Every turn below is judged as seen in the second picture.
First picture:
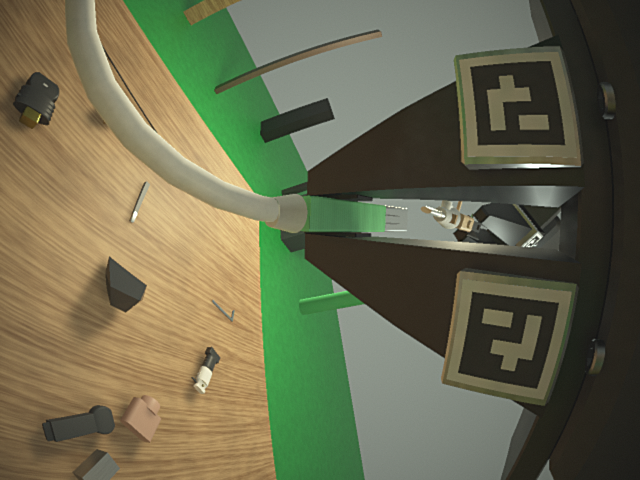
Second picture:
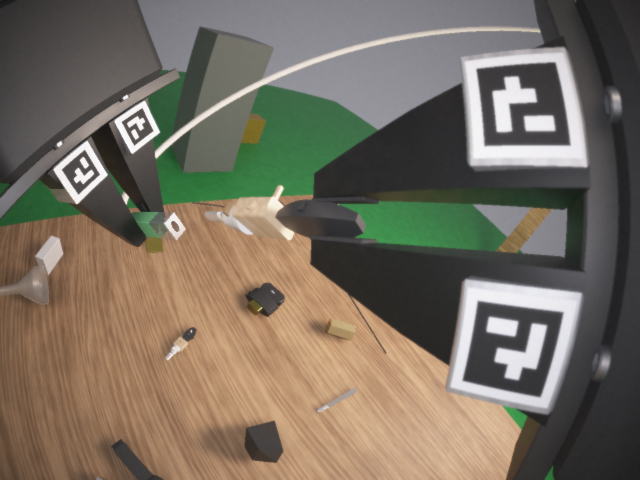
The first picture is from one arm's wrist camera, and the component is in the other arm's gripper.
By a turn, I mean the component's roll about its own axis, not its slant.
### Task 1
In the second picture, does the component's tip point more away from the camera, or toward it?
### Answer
away

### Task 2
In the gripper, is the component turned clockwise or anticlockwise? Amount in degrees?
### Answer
clockwise, 31°
